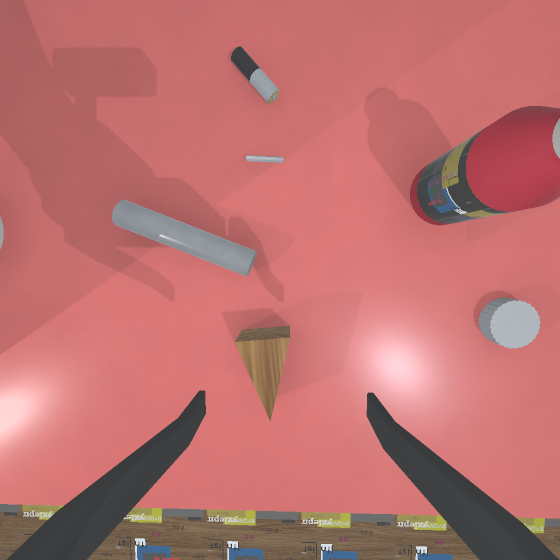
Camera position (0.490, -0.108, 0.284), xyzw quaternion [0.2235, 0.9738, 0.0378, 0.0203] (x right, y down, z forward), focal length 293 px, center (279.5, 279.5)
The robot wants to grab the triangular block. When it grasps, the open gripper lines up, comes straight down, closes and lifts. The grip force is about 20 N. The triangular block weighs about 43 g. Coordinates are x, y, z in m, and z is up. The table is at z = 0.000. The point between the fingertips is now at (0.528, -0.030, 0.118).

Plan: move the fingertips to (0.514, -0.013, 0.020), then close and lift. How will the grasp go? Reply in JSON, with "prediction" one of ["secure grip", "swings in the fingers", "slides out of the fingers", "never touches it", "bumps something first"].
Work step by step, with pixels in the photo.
Open fingertips: (257, 359) and (360, 360)
Their height above the table: 0.020 m
Way in: a finger hits the triangular block at (253, 359).
Answer: {"prediction": "bumps something first"}

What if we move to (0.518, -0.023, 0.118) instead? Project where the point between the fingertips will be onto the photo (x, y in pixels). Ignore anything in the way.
(306, 406)

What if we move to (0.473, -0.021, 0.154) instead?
(402, 410)
